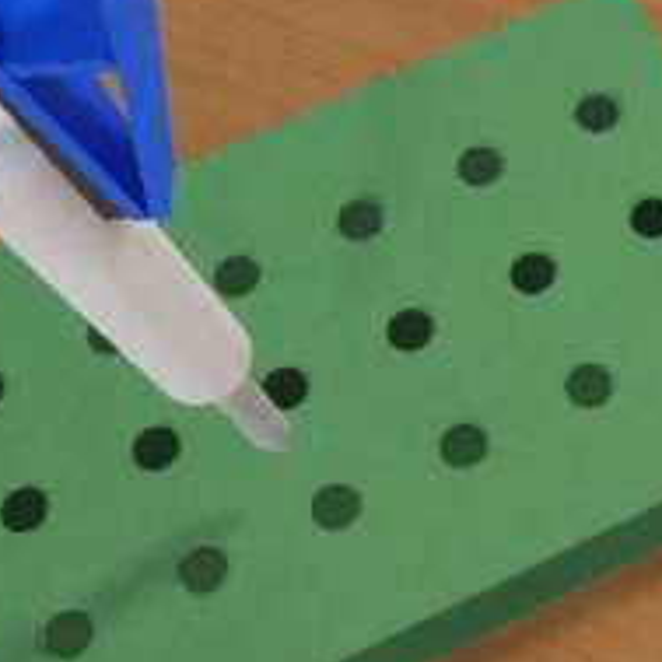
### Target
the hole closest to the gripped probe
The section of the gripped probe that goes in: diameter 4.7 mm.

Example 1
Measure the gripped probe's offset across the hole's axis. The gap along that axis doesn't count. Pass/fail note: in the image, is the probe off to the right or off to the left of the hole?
Off to the left
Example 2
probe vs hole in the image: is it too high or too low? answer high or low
high
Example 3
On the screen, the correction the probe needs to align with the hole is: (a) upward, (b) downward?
(b) downward
